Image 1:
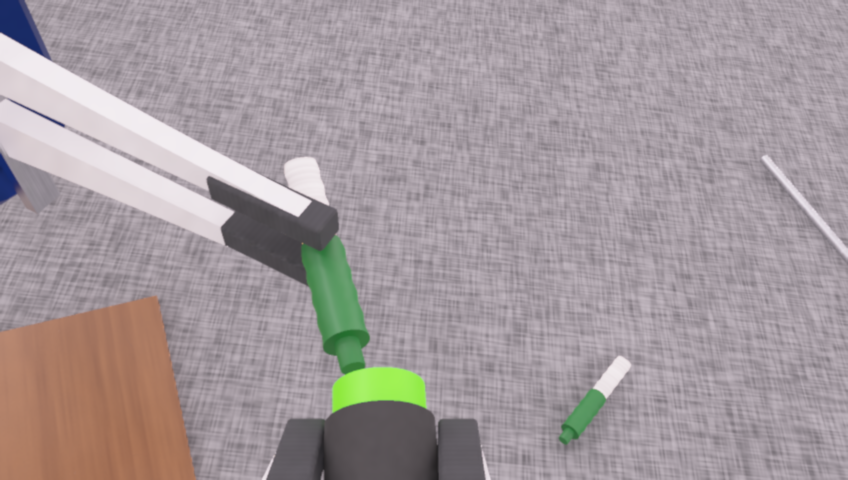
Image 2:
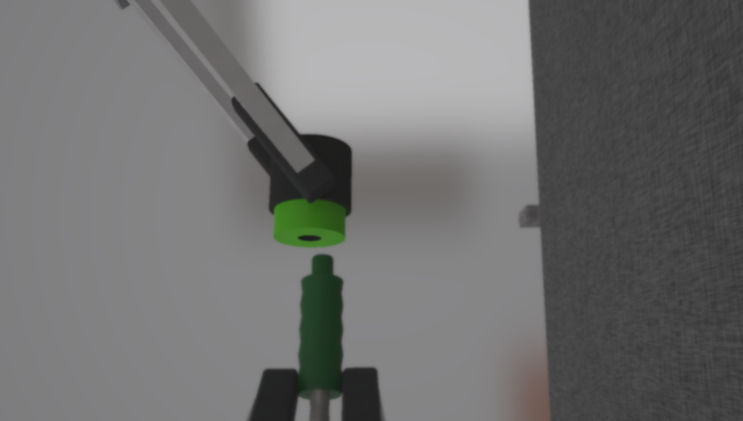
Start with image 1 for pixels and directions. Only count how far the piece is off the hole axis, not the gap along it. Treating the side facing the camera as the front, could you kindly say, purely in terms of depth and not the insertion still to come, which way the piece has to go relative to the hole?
Toward the front

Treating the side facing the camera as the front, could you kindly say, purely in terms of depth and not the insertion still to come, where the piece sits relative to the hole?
Behind it

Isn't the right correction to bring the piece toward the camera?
Yes

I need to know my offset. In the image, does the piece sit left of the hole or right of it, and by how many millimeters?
Left of it, 5.0 mm

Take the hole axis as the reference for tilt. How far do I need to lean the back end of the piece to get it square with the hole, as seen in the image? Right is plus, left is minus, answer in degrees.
12°

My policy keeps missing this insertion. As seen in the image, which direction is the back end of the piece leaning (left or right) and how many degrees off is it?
Left, 12 degrees
